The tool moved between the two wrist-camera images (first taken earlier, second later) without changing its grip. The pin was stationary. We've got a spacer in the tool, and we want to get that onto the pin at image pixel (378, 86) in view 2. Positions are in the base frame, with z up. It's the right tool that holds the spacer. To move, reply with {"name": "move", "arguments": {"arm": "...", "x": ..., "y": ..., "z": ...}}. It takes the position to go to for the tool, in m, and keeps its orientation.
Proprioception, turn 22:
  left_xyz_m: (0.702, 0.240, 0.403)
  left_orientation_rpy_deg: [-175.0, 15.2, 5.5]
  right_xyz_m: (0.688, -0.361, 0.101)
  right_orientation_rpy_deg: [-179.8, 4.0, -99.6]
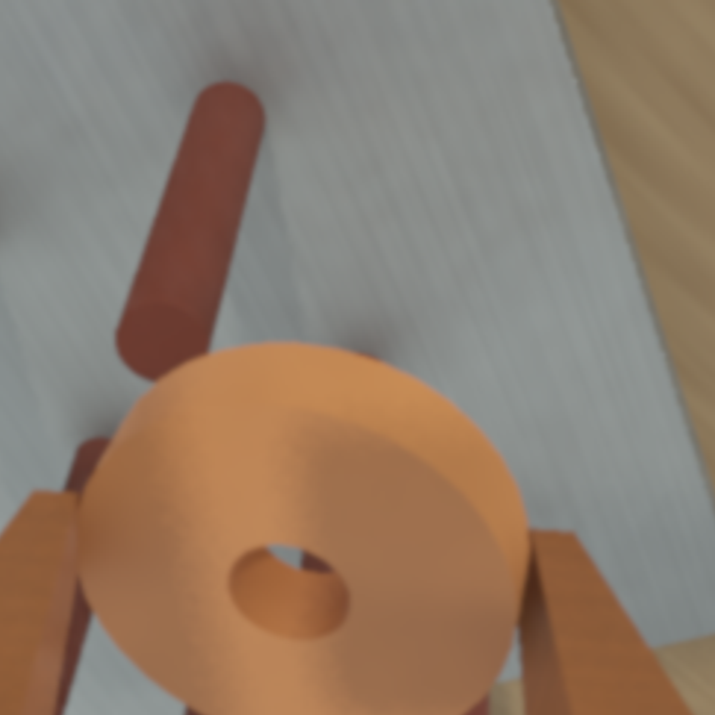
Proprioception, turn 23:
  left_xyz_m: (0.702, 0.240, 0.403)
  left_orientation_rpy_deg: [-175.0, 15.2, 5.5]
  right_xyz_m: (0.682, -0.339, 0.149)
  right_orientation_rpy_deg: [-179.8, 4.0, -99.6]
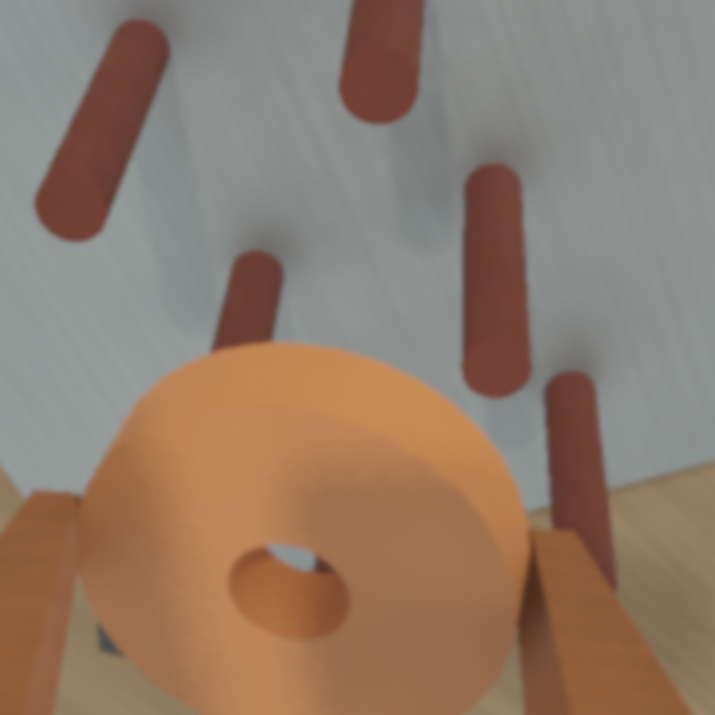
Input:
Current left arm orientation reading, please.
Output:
[-175.0, 15.2, 5.5]
